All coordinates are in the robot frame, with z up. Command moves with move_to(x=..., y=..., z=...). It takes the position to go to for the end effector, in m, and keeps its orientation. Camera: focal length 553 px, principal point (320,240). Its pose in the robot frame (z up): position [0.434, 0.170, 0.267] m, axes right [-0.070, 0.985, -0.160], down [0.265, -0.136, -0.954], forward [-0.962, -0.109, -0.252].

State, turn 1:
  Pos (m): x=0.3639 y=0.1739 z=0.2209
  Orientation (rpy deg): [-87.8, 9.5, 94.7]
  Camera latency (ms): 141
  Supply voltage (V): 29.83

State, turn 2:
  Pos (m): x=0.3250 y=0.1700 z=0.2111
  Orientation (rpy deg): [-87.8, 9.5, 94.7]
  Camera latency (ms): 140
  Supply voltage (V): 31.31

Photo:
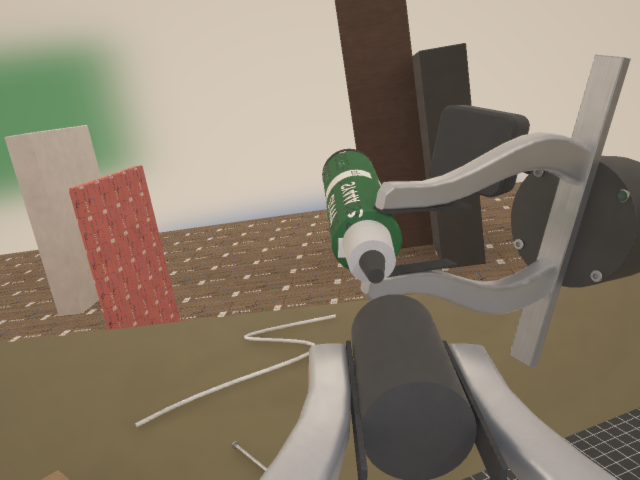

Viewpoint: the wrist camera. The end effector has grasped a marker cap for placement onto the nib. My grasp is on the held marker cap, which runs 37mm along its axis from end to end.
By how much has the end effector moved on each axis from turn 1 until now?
x=-0.0389 y=-0.0039 z=-0.0098
